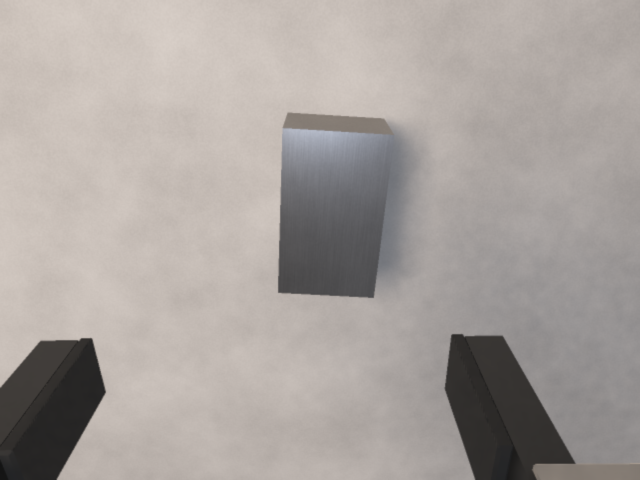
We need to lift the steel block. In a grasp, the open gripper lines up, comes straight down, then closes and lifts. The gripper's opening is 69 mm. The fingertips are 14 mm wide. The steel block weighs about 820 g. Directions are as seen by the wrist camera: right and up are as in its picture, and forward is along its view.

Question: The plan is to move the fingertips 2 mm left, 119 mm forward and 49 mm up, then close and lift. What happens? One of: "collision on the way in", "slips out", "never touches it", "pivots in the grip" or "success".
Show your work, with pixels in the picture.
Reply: Open fingertips: (216, 186) and (371, 184)
Their height above the table: 14 mm
Way in: a finger hits the steel block at (381, 183).
Answer: collision on the way in

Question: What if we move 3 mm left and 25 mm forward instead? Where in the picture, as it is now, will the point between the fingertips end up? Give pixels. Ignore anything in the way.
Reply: (272, 337)

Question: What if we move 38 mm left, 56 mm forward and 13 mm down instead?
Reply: (170, 359)

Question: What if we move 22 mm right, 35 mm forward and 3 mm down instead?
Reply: (367, 340)

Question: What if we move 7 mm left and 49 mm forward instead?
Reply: (264, 321)

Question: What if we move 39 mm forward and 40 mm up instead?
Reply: (286, 183)

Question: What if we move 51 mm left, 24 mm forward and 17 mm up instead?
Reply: (75, 271)
